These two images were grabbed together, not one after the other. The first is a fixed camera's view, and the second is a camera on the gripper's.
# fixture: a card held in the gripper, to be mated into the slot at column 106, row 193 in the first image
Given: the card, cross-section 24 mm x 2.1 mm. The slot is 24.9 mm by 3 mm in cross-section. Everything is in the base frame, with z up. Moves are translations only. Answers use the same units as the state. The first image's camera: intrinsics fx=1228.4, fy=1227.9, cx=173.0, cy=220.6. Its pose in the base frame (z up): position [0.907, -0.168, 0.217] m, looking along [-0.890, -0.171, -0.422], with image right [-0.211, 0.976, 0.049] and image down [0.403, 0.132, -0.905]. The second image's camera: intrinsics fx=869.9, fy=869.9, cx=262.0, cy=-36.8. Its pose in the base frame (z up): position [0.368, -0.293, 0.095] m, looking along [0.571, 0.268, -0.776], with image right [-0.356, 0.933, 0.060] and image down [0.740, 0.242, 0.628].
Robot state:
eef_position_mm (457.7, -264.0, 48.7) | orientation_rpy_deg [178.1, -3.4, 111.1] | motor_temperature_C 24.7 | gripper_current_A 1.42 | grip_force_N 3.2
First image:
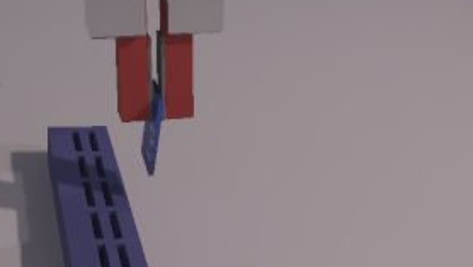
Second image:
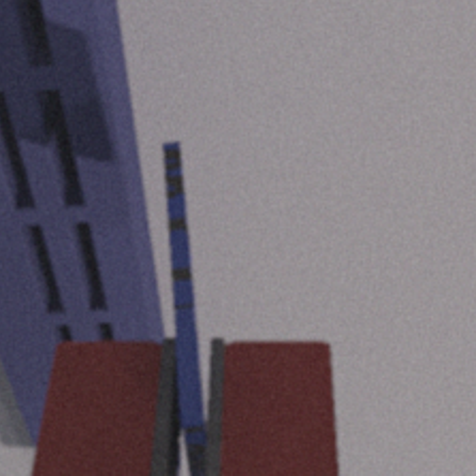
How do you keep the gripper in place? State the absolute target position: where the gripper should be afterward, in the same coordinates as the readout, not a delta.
(457.7, -264.0, 48.7)
